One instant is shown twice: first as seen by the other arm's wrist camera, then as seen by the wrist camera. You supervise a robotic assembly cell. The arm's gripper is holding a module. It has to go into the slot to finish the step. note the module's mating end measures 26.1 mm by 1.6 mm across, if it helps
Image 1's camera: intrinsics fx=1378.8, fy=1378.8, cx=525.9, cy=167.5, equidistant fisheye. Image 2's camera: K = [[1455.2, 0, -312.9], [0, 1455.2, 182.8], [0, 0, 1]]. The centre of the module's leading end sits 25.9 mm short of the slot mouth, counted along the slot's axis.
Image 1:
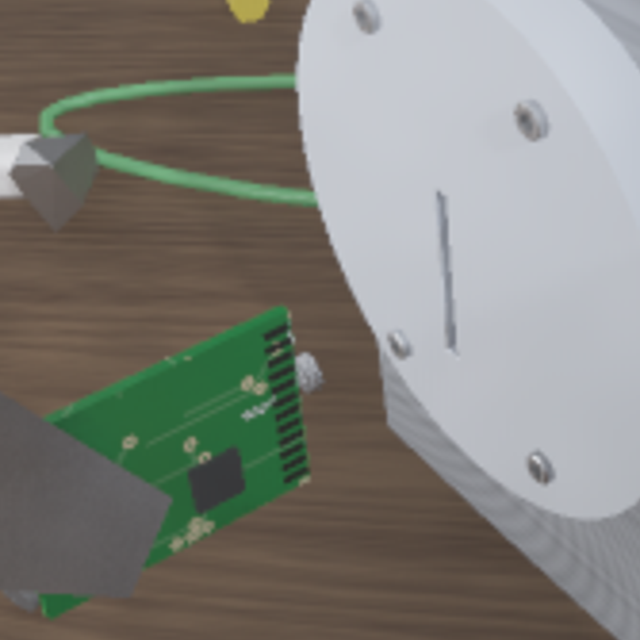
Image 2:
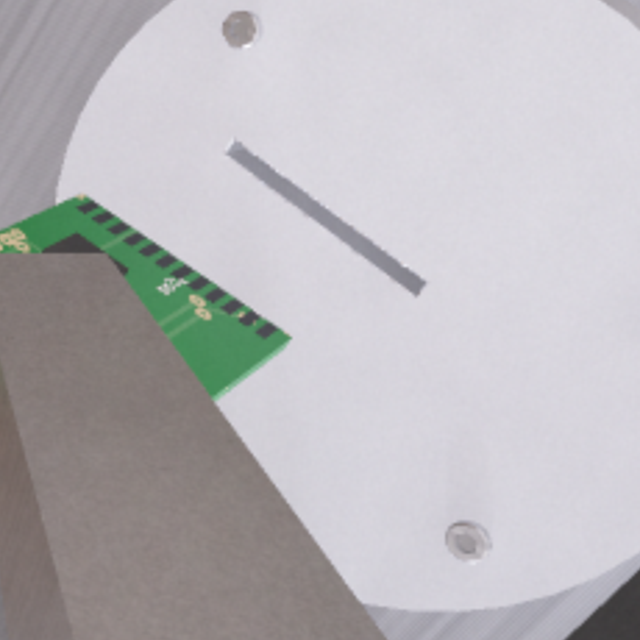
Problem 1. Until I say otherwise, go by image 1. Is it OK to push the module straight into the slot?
No. Swing the module's rear end 6.1° further from the camera, pivoting on its leading end. Twist it 3.2° clockwise, as seen from its rear end. Shift the module 5 mm toward the top of the picture and 2 mm further from the camera. Then guide it straight in.
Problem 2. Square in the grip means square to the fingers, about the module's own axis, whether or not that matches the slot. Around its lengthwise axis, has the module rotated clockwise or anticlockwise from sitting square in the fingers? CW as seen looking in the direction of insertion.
clockwise
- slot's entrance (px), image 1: (446, 277)
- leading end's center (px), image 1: (297, 395)
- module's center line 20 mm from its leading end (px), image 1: (157, 467)
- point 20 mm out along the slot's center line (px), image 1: (316, 342)
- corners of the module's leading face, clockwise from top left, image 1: (282, 304), (289, 309), (311, 478), (304, 472)
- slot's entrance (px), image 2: (321, 215)
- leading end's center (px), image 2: (180, 267)
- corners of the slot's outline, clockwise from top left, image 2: (233, 140), (426, 283), (414, 296), (224, 153)
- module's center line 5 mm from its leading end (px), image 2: (159, 280)
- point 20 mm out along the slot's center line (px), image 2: (246, 240)
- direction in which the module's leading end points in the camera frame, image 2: [0.68, -0.22, 0.70]
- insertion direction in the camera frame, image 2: [0.70, -0.12, 0.70]
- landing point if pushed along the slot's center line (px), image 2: (282, 232)
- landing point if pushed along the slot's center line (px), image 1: (467, 307)
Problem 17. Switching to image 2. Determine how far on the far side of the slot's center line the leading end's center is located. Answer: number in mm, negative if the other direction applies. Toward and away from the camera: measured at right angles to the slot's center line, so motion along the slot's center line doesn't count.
5
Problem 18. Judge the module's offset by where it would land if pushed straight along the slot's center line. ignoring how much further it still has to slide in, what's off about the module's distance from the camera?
it's too far
